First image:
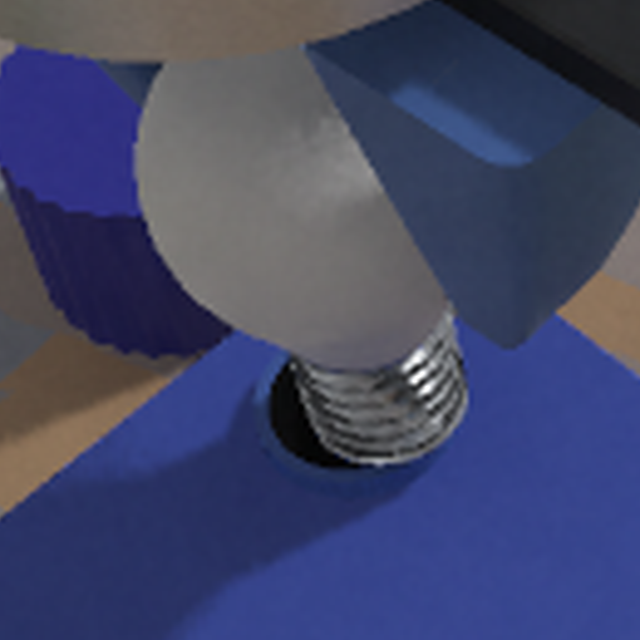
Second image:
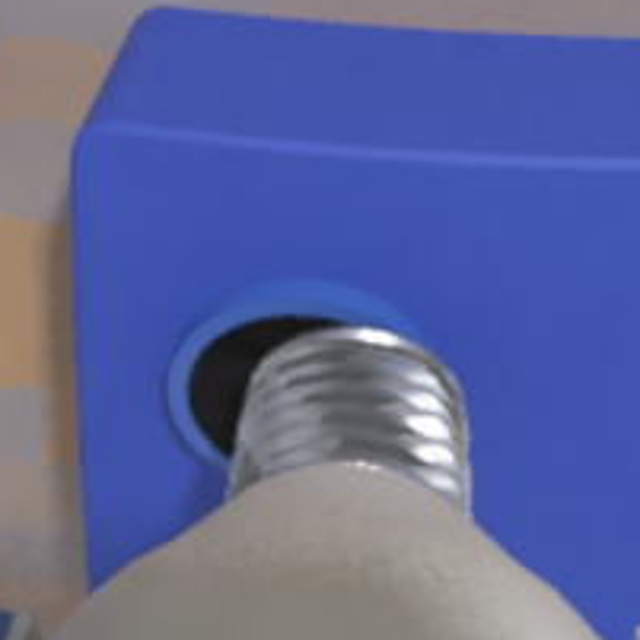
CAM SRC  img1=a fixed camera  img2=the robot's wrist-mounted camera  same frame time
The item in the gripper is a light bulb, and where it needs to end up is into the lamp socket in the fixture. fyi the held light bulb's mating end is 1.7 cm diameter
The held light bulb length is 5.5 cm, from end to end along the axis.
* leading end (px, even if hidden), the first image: (389, 404)
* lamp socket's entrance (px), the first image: (356, 397)
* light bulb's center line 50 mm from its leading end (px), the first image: (297, 80)
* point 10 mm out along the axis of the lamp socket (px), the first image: (338, 338)
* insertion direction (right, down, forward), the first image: [0.05, 0.53, 0.85]
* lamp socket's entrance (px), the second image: (303, 403)
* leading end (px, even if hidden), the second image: (355, 403)
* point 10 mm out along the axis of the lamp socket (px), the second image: (293, 483)
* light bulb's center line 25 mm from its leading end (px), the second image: (340, 631)
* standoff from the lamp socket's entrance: 1.1 mm
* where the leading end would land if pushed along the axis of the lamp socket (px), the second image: (356, 395)
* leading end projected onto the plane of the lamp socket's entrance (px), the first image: (391, 410)

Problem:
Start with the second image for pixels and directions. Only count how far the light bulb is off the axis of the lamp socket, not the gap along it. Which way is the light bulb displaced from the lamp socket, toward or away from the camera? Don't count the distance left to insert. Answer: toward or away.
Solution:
toward

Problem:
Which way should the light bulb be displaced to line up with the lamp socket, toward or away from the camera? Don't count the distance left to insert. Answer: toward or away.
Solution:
away

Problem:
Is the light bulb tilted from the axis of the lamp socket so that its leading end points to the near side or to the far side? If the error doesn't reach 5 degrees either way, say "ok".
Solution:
ok

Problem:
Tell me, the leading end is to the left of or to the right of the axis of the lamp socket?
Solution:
right

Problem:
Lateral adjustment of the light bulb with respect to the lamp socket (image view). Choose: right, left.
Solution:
Left

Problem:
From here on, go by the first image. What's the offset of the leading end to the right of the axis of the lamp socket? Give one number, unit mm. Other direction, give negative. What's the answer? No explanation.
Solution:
3.1

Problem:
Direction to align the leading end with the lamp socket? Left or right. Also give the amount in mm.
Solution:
left, 3.1 mm
